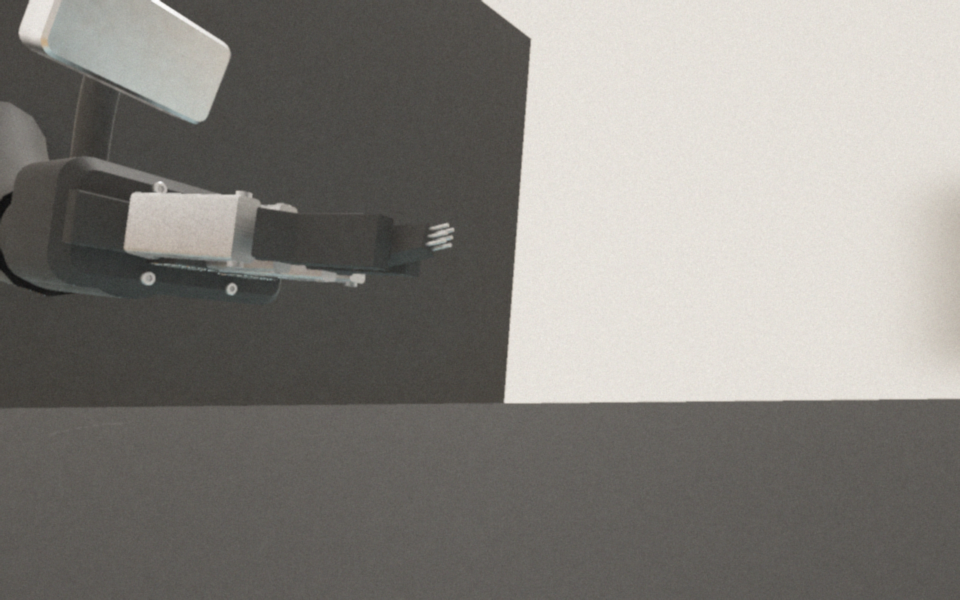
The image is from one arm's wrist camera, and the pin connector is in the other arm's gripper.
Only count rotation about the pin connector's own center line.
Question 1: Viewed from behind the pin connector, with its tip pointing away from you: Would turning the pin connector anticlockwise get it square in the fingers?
No

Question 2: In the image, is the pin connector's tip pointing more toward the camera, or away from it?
Toward
